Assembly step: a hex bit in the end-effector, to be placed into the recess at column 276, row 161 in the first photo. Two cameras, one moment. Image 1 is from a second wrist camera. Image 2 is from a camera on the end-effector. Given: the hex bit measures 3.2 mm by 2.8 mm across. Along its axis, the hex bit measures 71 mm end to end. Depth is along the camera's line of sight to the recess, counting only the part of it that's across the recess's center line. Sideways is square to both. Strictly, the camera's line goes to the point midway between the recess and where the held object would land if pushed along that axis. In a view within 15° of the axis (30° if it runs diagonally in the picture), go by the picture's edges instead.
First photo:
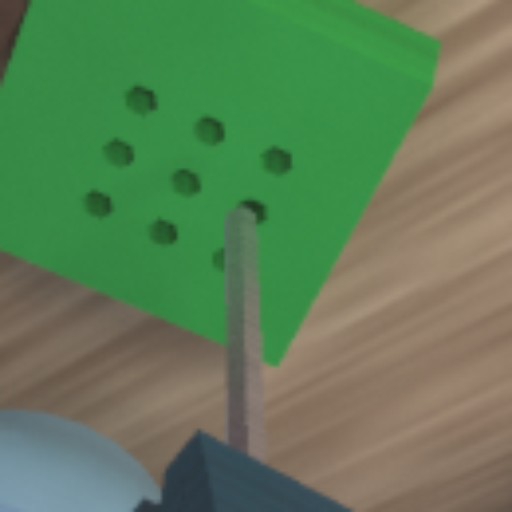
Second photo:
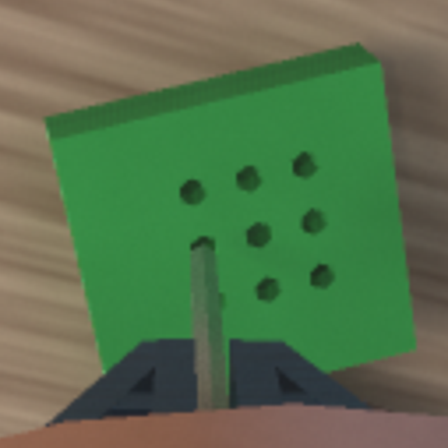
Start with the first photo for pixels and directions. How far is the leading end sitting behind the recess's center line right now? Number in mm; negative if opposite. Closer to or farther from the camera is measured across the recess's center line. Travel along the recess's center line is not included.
-2

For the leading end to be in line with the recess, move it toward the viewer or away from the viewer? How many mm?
Away, 2 mm

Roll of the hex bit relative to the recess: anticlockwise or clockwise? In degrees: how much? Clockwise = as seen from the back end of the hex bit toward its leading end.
Can't tell exactly from this view: somewhere between 28° clockwise and 2° anticlockwise. I'd look again from closer, or from another side.

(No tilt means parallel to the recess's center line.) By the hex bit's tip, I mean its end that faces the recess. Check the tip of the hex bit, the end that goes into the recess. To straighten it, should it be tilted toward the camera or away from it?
Toward the camera

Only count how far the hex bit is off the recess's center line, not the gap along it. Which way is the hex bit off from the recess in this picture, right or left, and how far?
Left, 2 mm

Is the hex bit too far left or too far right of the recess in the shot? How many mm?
Left, 2 mm
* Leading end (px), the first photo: (240, 219)
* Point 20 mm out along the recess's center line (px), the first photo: (241, 275)
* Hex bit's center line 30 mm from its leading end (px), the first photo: (244, 403)
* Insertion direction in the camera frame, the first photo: [0.15, -0.63, 0.76]
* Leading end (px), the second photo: (202, 258)
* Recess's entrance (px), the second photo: (193, 192)
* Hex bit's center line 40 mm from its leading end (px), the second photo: (210, 386)
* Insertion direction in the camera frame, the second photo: [-0.16, -0.43, 0.89]
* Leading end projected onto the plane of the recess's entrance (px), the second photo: (178, 211)
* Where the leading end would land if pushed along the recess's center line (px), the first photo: (266, 137)
